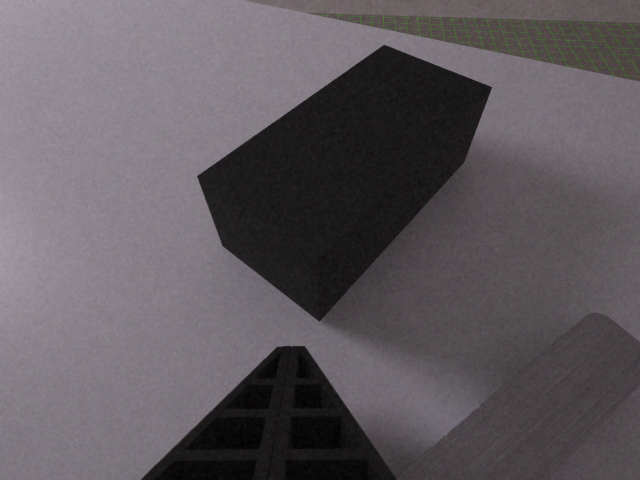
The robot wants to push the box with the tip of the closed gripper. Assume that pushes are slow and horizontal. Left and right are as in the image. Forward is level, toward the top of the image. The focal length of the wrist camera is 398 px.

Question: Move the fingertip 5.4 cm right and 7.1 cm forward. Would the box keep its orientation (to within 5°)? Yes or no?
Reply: Yes
